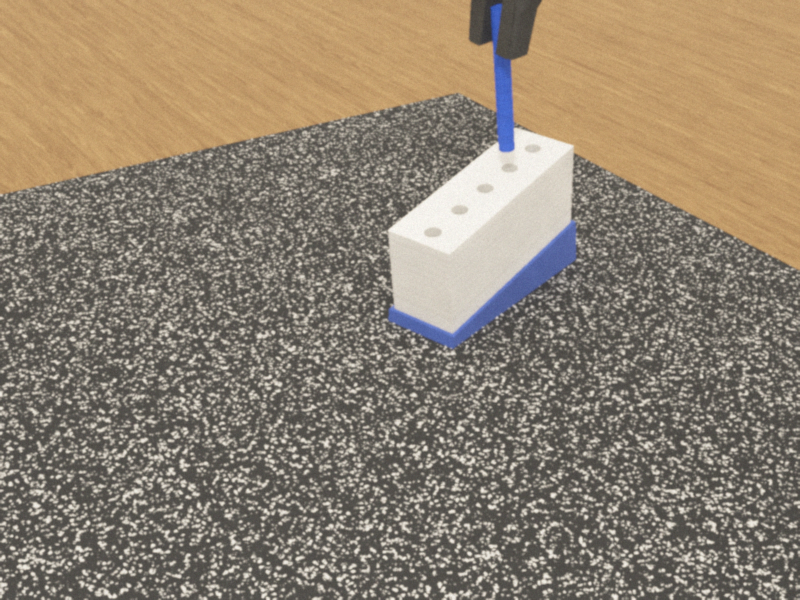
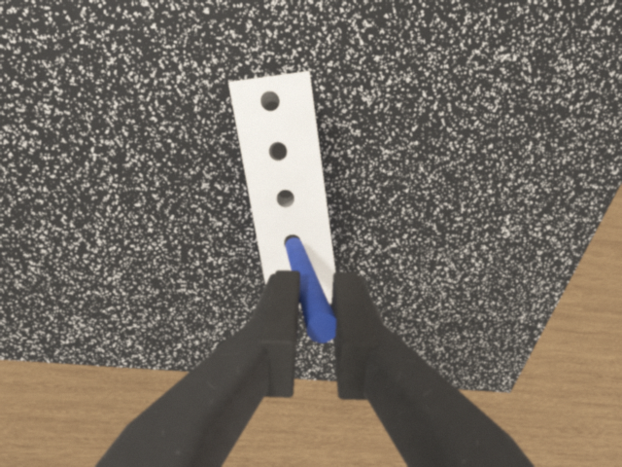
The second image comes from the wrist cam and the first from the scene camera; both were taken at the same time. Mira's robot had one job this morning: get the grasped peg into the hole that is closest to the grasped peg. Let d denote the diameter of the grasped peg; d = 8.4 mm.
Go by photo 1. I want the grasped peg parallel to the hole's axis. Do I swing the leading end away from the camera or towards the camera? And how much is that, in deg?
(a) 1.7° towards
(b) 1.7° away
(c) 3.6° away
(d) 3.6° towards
c

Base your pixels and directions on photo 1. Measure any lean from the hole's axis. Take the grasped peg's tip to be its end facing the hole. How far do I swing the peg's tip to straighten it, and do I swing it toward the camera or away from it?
3.6°, away from the camera

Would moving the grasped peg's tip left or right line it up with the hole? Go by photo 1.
right

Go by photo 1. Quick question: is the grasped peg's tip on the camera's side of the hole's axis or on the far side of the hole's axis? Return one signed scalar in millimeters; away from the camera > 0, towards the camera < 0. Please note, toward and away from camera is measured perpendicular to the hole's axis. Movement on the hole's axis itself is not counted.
-0.7

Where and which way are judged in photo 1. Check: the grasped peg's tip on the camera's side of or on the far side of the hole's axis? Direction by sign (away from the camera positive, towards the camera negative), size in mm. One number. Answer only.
-0.7

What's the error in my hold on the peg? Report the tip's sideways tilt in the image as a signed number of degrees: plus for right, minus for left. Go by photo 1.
2.5°
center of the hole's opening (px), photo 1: [509, 168]
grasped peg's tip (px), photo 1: [506, 148]
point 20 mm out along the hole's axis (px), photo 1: [509, 134]
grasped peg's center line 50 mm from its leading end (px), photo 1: [502, 56]
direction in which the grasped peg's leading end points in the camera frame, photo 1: [0.11, 0.81, 0.58]
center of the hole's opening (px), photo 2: [292, 242]
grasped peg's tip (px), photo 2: [294, 246]
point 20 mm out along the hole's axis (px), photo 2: [293, 254]
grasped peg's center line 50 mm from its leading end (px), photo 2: [309, 289]
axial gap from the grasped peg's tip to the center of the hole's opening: 12.0 mm
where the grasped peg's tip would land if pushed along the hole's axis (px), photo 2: [293, 239]
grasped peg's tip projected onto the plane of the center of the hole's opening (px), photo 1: [506, 168]

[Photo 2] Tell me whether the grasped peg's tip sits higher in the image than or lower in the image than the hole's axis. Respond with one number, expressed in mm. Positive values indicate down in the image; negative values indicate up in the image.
-1.5
